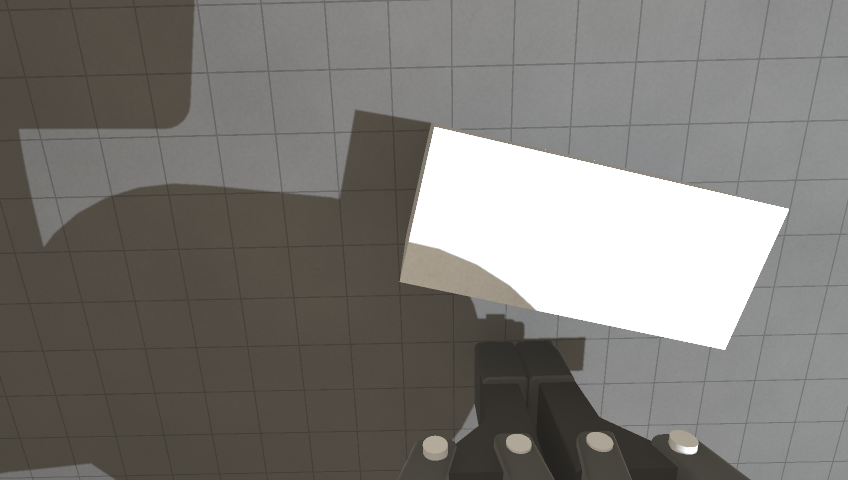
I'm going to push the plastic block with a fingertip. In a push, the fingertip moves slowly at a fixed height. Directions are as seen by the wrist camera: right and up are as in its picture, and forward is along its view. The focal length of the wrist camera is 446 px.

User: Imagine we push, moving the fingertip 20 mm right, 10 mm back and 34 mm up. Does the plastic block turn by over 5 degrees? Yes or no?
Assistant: Yes

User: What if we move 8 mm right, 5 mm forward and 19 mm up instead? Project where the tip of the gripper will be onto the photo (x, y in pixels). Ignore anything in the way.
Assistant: (536, 302)

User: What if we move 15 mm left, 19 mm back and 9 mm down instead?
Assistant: (465, 438)

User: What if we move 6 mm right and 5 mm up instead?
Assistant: (535, 355)

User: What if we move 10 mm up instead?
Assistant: (513, 335)
